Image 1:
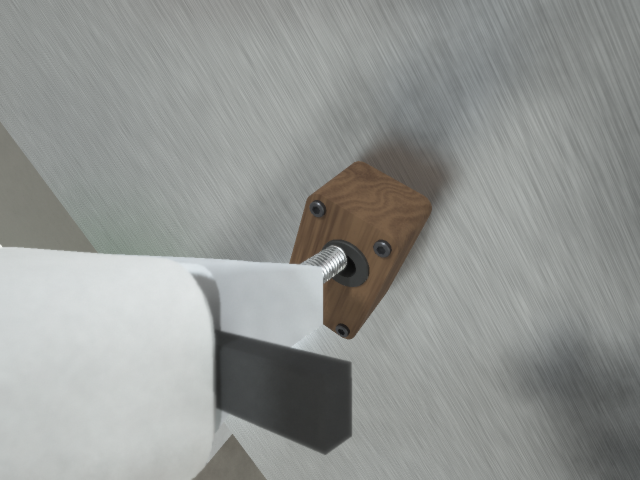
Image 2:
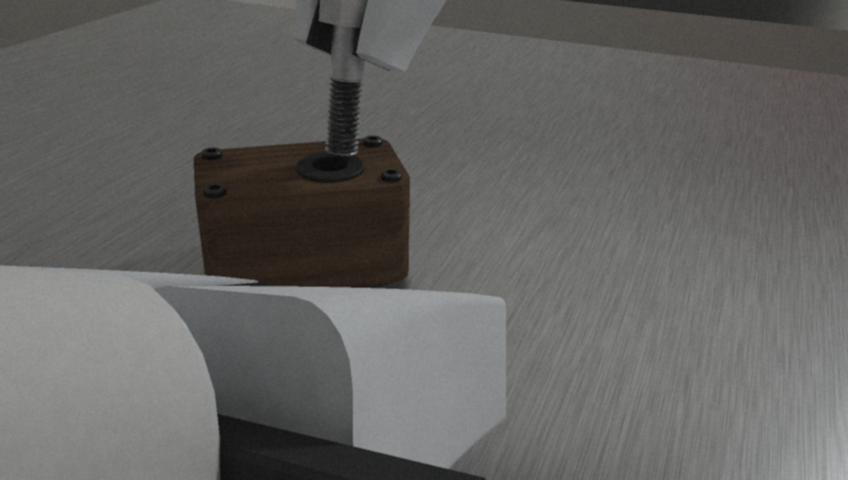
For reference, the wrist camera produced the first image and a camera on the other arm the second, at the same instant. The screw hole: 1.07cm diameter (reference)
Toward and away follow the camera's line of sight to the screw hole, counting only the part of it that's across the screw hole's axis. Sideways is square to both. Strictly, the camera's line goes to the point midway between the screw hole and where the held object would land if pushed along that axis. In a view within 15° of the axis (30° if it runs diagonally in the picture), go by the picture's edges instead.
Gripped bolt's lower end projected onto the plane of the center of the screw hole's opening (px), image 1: (339, 254)
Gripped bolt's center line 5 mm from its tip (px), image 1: (328, 262)
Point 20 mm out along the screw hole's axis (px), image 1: (313, 296)
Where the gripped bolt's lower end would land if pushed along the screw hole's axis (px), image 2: (341, 159)
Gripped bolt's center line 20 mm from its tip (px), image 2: (346, 85)
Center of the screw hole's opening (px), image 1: (343, 265)
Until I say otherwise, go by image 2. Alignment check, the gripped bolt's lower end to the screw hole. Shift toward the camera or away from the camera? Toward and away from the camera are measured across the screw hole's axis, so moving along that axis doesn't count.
Toward
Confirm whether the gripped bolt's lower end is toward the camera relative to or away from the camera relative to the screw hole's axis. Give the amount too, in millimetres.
3.3 mm away
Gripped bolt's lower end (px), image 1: (336, 257)
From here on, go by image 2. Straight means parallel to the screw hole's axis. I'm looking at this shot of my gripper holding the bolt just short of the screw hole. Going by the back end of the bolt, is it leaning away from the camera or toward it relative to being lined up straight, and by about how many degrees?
Away from the camera, 7.3°
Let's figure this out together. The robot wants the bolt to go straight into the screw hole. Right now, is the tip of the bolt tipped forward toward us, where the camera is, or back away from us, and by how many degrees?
Forward toward us, 7.3 degrees.
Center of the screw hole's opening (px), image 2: (330, 164)
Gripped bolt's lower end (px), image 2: (341, 151)
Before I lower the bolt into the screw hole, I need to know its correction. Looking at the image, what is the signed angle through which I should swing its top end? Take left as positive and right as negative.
5.7°
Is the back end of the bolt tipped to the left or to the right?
right
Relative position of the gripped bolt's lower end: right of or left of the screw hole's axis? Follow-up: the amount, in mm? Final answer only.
3.4 mm right
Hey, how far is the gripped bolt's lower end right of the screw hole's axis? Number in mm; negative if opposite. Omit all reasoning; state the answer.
3.4
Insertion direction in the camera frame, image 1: [0.53, -0.49, 0.69]
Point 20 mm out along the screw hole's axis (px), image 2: (327, 99)
